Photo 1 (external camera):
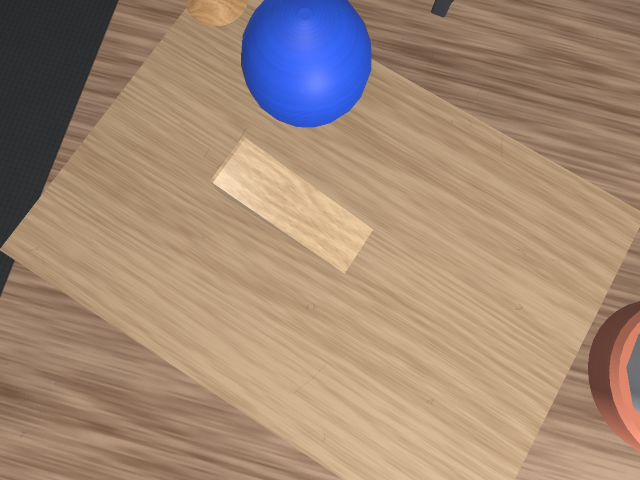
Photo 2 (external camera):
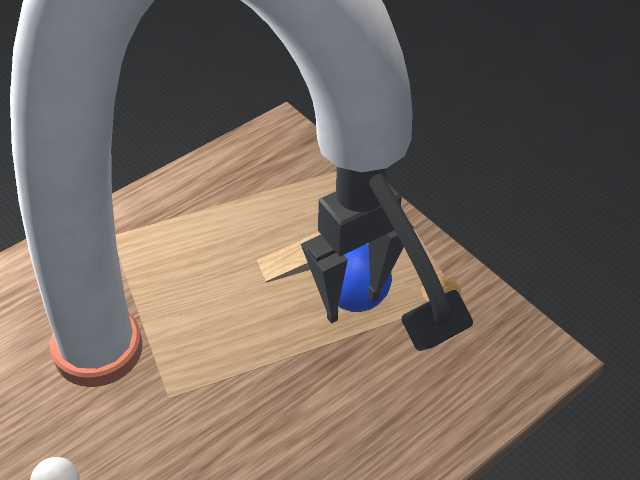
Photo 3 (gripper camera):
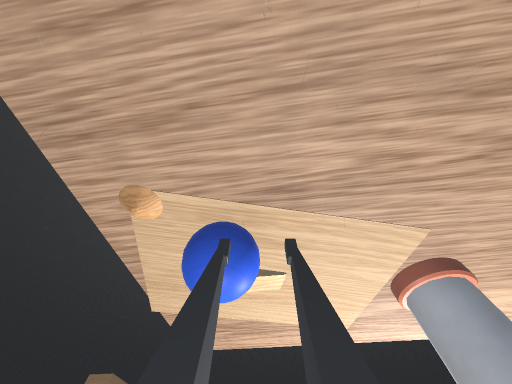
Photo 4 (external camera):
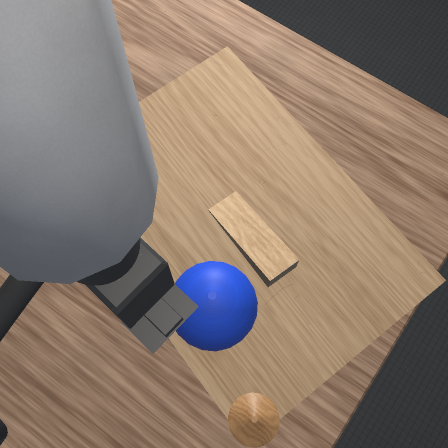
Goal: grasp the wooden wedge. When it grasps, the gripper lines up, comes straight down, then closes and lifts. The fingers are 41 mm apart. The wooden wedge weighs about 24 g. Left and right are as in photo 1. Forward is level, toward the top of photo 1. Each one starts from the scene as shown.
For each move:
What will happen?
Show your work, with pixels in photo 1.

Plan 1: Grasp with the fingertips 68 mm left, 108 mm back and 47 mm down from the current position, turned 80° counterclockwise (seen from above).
Open fingertips: (253, 240) and (291, 183)
Their height above the table: 9 mm
Way in: a finger hits the wooden wedge at (289, 169).
Answer: A finger hits the wooden wedge on the way in.

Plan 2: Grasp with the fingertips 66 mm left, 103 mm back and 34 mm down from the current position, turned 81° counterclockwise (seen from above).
Open fingertips: (254, 227) and (293, 168)
Their height above the table: 22 mm
Way in: clear.
Between the pads: nothing. They close 5 mm short of it.
Answer: The fingers miss it, and close on air.

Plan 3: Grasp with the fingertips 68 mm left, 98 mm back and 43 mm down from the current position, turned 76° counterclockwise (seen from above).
Open fingertips: (252, 220) and (294, 166)
Their height above the table: 13 mm
Way in: clear.
The fingers overlap it by 5 mm from their tips.
Width at the pads: 32 mm
Once gripped, the pads press on it head-on.
Weight: about 24 g
Center of mass: (278, 197), 3 mm horizontally from the middle of where it's gripped
The pads can hold that.
Answer: It's held firmly, and lifts cleanly.
